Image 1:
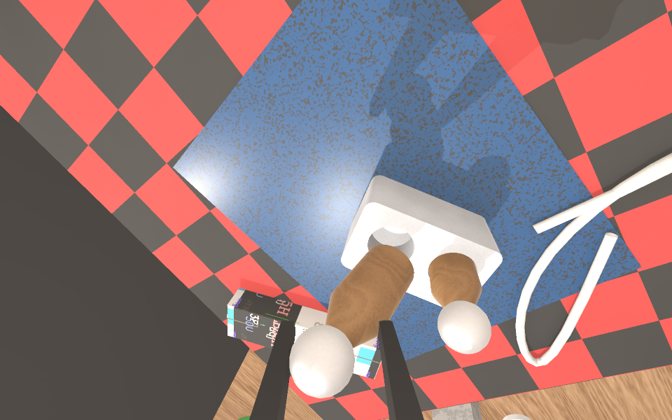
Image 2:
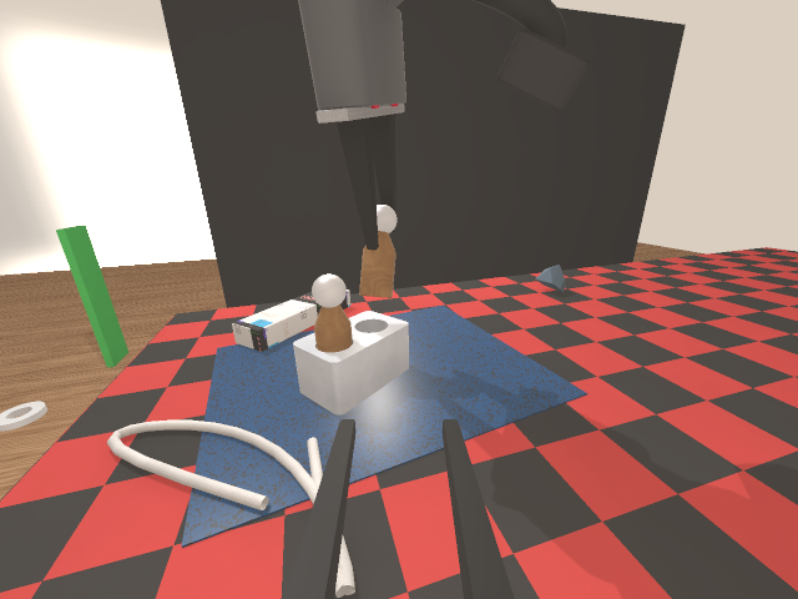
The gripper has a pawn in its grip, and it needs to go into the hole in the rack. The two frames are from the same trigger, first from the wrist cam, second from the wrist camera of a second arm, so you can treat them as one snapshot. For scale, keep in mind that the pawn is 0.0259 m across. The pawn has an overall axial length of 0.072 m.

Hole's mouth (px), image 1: (390, 246)
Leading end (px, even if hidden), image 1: (389, 266)
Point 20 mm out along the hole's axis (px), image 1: (389, 267)
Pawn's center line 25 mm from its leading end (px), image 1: (367, 297)
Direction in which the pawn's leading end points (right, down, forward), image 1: [0.53, -0.41, 0.74]
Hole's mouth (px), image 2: (371, 325)
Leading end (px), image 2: (375, 296)
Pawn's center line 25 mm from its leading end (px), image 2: (378, 264)
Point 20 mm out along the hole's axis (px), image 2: (370, 302)
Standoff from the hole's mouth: 25 mm
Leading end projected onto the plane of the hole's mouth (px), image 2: (377, 326)
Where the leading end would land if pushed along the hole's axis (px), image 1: (391, 239)

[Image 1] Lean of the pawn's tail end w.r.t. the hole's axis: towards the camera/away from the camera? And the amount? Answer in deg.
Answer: 0.3 degrees away

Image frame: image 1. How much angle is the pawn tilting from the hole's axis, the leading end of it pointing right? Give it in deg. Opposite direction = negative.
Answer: +20.5

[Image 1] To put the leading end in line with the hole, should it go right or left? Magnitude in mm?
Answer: 0 mm

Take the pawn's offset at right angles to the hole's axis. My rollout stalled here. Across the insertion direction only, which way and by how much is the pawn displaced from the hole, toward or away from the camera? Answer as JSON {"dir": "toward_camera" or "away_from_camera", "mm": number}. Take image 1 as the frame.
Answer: {"dir": "toward_camera", "mm": 5}
